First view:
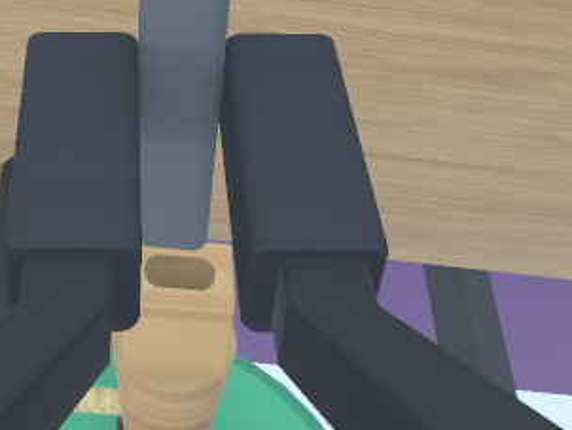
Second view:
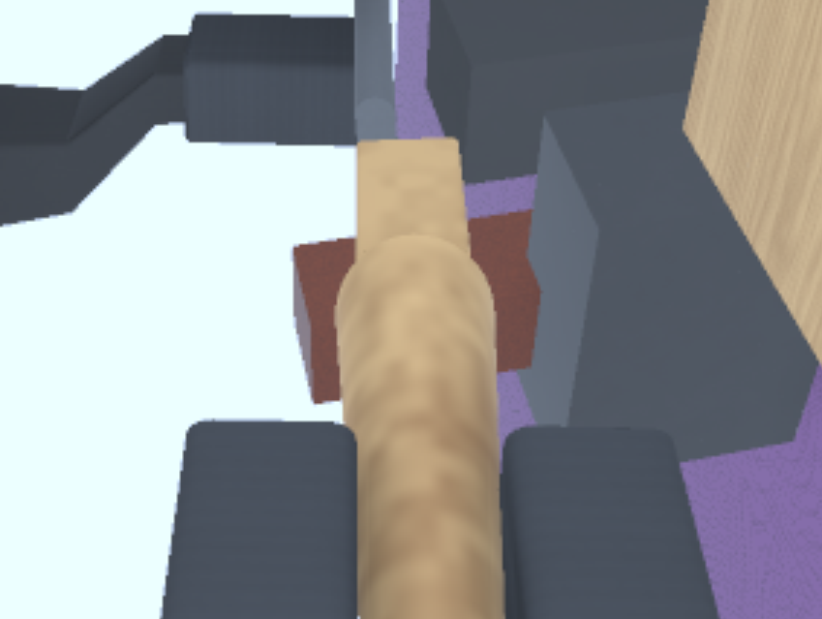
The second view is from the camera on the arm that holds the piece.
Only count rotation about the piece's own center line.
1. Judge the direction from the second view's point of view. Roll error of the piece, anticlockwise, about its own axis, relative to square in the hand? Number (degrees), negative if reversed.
4

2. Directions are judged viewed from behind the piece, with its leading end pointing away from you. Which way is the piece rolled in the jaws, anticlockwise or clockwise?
anticlockwise
